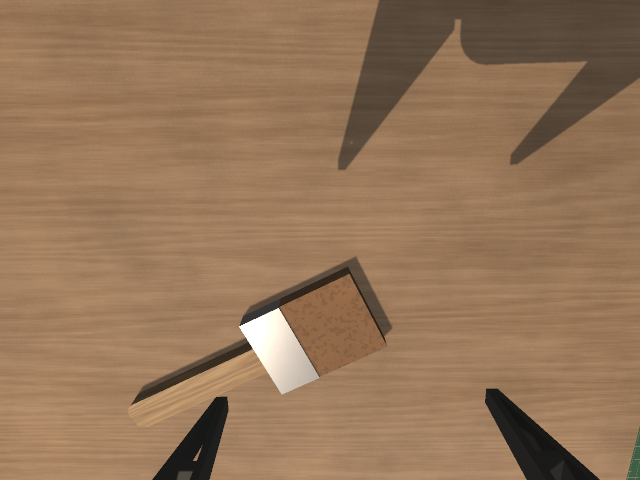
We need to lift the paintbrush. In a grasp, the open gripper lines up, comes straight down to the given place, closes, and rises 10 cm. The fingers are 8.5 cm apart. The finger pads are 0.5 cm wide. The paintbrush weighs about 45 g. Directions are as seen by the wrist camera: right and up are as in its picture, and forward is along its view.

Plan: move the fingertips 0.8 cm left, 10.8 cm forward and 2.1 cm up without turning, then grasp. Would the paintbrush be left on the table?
Yes.

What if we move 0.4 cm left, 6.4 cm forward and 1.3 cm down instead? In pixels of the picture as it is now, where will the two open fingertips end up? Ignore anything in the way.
[247, 378] and [424, 373]

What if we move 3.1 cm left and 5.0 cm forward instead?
[181, 360] and [372, 354]

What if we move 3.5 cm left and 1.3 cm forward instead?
[137, 389] and [373, 382]

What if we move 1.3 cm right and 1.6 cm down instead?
[268, 453] and [527, 445]

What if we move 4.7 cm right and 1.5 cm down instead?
[370, 447] and [628, 439]

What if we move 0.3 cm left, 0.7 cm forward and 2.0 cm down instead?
[224, 454] and [470, 447]
